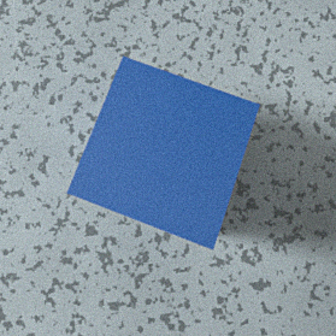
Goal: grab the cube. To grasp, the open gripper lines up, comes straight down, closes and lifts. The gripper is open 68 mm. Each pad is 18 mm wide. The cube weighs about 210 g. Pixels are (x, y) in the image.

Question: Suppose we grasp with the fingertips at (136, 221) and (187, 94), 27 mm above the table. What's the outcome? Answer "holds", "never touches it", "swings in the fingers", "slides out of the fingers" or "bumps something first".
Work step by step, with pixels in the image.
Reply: Way in: clear.
The fingers overlap it by 34 mm from their tips.
Width at the pads: 61 mm
Once gripped, the pads press on it head-on.
Weight: about 210 g
Center of mass: (163, 154), 1 mm horizontally from the middle of where it's gripped
The pads can hold that.
Answer: holds
